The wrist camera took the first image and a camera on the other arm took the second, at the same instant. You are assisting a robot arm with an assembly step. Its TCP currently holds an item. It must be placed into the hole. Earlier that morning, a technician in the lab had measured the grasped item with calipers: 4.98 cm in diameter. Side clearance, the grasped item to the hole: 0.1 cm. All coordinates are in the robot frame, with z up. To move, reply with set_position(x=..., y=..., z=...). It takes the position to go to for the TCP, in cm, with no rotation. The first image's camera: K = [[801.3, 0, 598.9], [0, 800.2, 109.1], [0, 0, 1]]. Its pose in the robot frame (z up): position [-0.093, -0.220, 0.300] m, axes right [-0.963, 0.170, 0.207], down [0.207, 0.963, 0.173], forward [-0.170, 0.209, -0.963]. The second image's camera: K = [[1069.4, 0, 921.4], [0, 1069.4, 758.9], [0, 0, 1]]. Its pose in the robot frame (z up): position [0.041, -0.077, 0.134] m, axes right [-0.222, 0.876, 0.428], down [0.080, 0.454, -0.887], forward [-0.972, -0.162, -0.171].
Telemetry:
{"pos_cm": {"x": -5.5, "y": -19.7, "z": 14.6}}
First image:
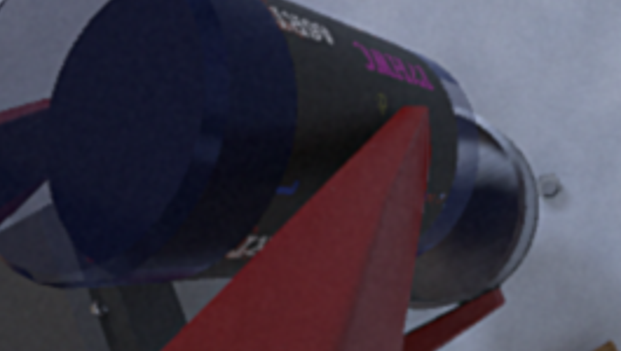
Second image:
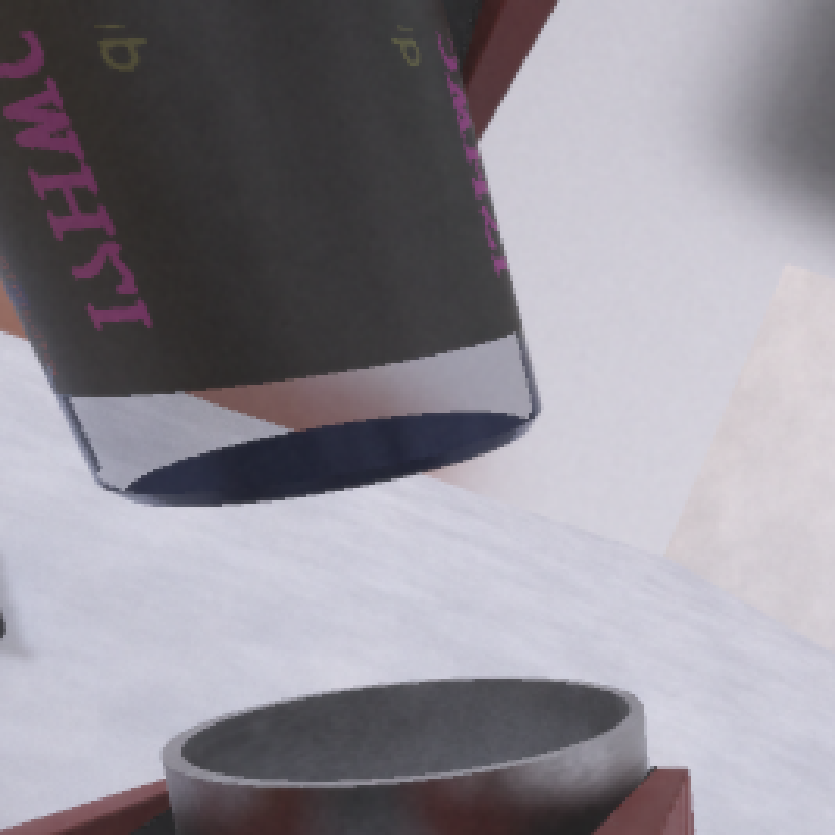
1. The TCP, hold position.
set_position(x=-5.5, y=-19.7, z=14.6)
